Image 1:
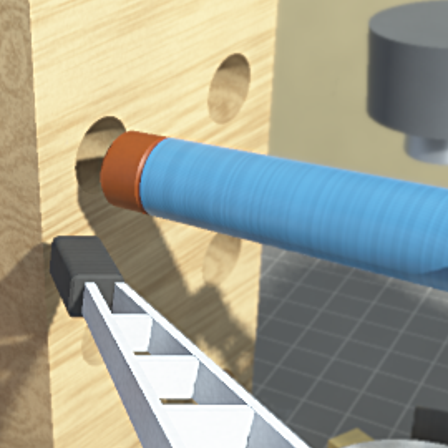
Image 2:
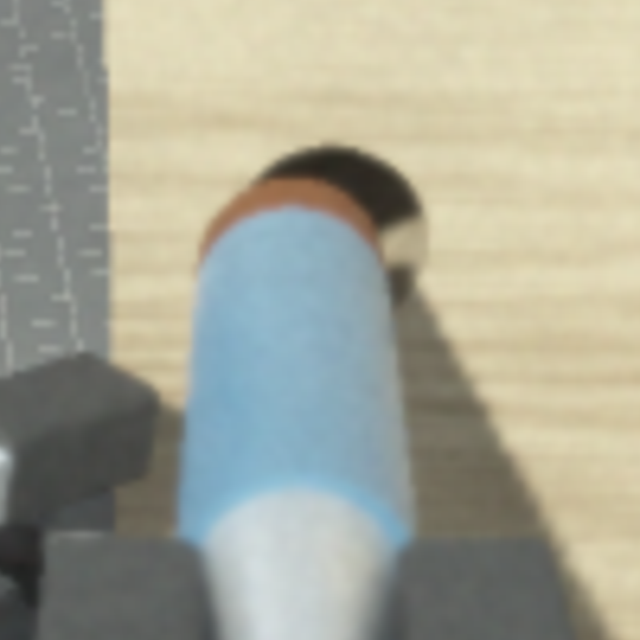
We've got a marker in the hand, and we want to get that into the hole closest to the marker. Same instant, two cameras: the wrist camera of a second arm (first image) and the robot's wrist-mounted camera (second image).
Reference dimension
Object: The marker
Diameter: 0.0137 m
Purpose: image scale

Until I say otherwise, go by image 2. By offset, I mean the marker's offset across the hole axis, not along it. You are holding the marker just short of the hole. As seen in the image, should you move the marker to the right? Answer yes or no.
Yes
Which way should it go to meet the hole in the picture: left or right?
Right
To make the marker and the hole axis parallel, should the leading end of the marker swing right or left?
Right
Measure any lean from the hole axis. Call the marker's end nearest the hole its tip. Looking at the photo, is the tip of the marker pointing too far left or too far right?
It's pointing too far left.
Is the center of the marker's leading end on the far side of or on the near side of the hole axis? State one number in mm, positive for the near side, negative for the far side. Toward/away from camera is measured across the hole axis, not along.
0.0
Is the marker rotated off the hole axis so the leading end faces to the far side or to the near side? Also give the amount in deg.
3° to the far side
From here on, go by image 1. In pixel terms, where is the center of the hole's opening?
x=101, y=155
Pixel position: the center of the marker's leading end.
x=120, y=167
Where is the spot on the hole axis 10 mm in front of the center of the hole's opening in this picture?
x=147, y=168
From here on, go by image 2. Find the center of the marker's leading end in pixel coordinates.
x=290, y=264
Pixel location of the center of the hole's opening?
x=331, y=239
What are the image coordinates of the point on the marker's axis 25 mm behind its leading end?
x=293, y=380
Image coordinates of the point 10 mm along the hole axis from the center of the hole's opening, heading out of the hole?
x=326, y=286
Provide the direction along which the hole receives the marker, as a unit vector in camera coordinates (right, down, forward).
[0.07, -0.42, 0.90]
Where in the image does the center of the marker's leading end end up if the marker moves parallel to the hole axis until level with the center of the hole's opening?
x=294, y=234
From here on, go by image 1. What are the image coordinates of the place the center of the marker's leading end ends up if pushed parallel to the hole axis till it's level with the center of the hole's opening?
x=91, y=159
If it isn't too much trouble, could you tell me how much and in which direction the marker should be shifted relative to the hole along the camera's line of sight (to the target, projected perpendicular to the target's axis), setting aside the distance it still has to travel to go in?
2.5 mm away from the camera
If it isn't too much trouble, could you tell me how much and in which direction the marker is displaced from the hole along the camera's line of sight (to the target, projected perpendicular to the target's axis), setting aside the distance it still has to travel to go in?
2.5 mm toward the camera
